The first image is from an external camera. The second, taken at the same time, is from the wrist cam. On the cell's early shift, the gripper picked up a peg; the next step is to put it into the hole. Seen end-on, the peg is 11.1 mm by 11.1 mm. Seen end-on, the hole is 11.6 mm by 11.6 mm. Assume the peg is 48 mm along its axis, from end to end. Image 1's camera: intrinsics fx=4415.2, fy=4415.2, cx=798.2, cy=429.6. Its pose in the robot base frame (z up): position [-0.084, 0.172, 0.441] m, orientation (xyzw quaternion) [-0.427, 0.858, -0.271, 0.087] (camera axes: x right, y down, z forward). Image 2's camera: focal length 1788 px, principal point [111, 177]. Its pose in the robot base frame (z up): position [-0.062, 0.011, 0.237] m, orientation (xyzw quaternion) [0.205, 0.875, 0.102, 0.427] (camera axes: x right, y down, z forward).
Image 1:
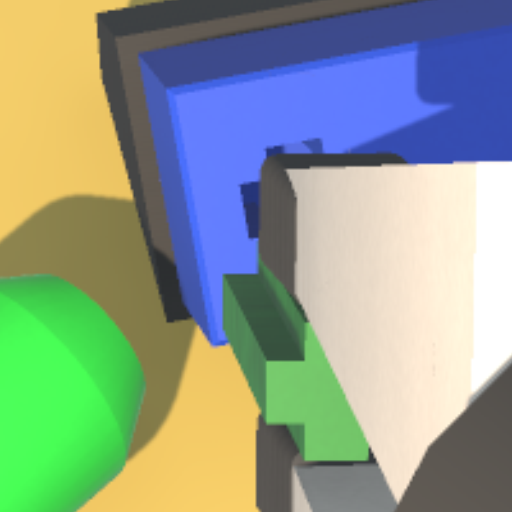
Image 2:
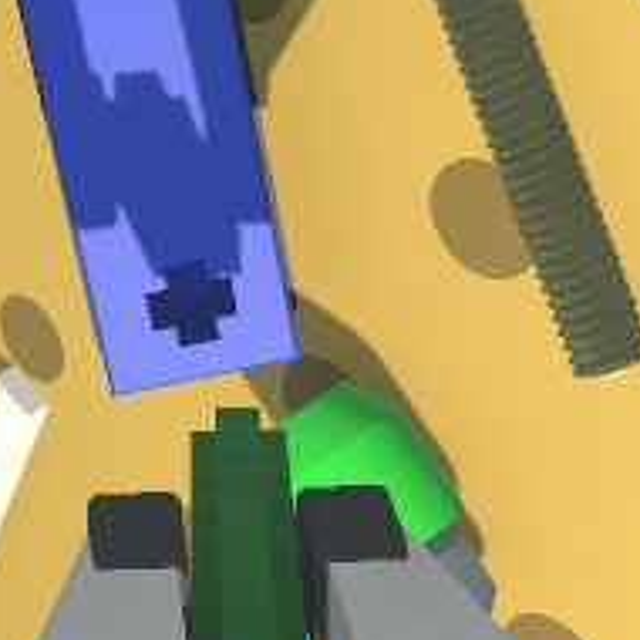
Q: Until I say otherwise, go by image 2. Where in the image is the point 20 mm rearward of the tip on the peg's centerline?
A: [242, 545]
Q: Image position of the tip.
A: [237, 449]
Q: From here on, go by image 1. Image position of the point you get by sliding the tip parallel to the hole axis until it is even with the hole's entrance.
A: [235, 235]
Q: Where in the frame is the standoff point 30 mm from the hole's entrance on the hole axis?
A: [356, 263]
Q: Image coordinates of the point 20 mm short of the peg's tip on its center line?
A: [305, 336]
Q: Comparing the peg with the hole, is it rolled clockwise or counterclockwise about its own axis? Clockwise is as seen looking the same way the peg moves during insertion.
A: clockwise
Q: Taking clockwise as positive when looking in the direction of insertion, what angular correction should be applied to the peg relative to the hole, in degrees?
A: -10.5°
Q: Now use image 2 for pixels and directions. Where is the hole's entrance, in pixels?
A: [191, 304]
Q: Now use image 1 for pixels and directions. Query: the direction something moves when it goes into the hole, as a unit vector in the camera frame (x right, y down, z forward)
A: [-0.27, -0.24, 0.93]
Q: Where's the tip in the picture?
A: [285, 301]
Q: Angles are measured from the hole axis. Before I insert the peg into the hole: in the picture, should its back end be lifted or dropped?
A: Dropped
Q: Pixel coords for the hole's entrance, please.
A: [303, 200]
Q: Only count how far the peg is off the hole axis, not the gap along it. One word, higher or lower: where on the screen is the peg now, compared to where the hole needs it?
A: lower
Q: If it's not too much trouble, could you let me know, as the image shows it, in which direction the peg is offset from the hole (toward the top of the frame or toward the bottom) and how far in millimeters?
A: Toward the bottom of the frame, 3.0 mm
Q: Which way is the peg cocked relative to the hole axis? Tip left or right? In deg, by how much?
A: 4.1 deg right
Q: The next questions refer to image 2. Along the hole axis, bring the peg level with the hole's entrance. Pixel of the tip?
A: [217, 349]
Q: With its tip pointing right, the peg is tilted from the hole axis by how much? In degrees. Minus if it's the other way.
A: +4.3
